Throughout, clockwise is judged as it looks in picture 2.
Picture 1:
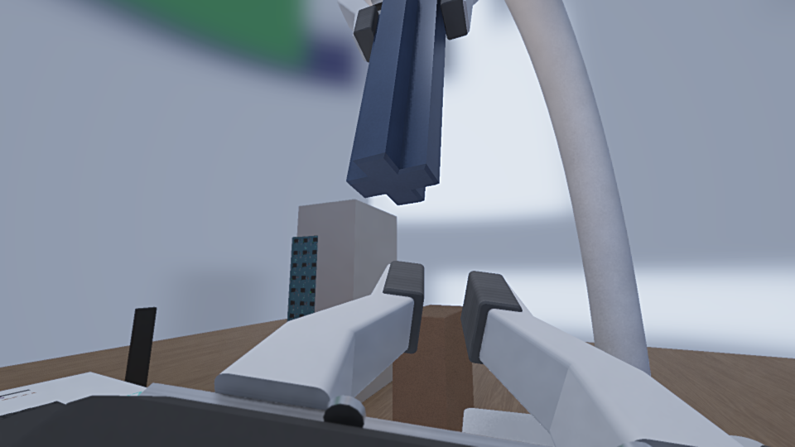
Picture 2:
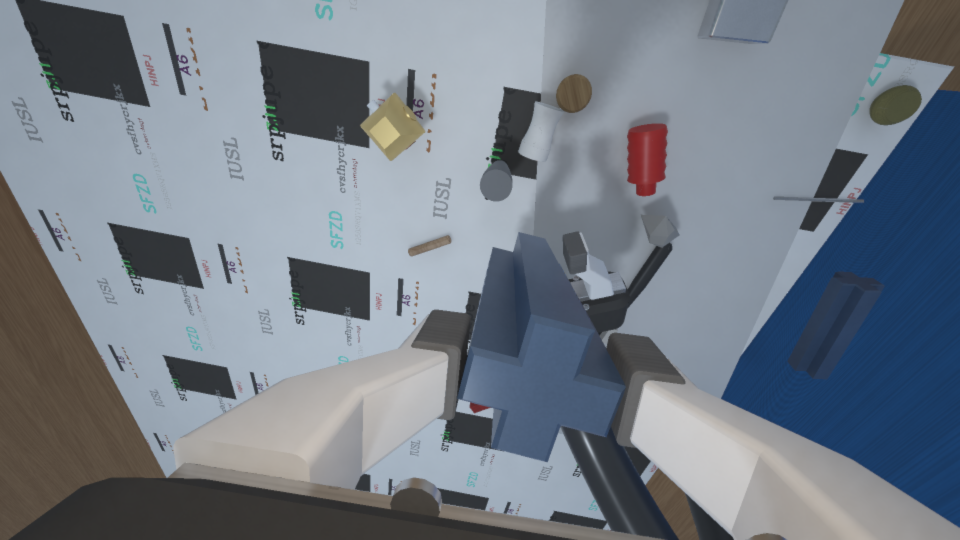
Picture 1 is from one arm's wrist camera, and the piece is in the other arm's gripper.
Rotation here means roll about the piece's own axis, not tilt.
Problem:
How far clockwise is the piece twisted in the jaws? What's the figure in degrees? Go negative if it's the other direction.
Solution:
8
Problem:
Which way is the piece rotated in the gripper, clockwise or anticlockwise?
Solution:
Clockwise
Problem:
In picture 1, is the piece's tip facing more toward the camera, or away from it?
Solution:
Toward
